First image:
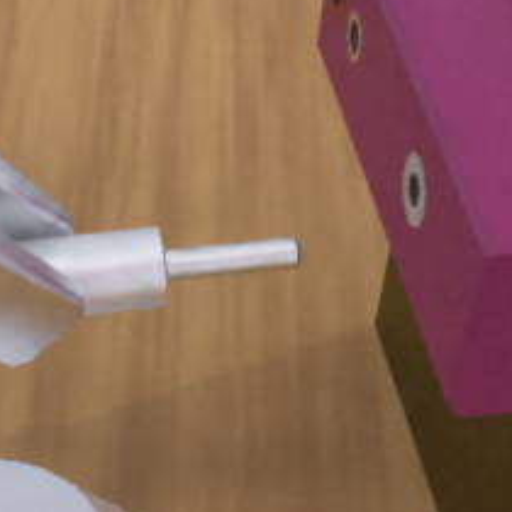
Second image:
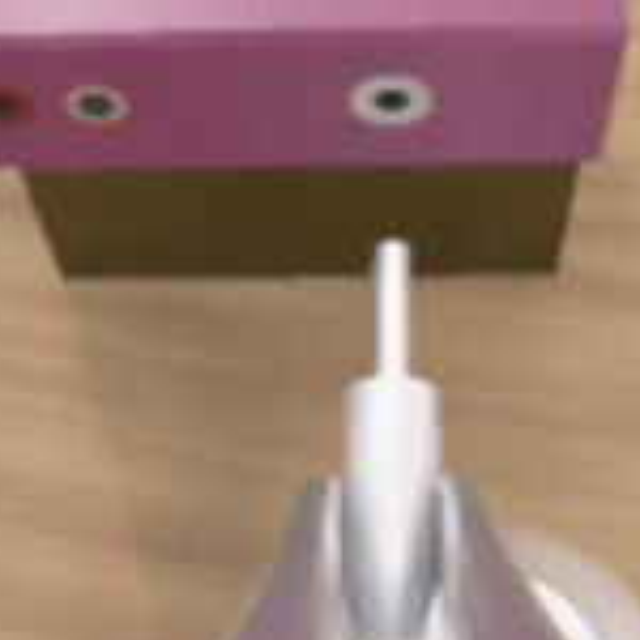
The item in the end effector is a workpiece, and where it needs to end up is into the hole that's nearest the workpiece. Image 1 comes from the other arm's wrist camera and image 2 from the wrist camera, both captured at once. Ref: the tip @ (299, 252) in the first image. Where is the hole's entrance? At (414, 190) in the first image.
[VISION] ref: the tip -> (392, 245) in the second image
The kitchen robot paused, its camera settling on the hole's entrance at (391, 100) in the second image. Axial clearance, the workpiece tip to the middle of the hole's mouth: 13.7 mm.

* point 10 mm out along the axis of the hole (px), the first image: (337, 194)
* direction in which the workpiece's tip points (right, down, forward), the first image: [0.99, -0.11, 0.06]
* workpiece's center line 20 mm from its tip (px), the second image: (391, 411)
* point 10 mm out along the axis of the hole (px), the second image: (392, 173)
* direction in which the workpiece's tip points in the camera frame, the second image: [0.01, -0.86, 0.50]
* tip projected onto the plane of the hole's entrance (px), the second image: (390, 146)
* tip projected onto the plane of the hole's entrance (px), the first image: (402, 246)
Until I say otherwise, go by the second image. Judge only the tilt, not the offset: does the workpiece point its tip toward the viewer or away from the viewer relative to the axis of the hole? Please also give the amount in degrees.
toward, 5°
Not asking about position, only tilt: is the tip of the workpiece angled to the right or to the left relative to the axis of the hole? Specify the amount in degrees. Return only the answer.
right, 1°
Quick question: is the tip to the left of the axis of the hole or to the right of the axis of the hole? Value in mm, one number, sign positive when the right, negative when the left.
-0.2
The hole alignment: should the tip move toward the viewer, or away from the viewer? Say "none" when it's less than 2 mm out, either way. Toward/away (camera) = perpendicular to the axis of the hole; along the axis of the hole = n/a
toward
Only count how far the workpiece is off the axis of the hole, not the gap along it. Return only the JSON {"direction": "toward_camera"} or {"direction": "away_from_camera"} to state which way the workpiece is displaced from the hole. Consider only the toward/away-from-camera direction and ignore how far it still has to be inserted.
{"direction": "away_from_camera"}
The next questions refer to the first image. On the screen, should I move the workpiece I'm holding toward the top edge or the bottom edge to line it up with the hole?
top
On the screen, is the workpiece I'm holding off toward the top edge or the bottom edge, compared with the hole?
bottom
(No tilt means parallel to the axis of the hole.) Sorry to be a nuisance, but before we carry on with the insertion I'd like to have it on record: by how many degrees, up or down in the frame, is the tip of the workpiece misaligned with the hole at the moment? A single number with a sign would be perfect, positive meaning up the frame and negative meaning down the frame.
+3°
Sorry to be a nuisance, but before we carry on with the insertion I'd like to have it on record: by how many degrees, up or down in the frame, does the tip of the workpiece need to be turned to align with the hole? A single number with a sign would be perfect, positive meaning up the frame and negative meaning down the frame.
-3°
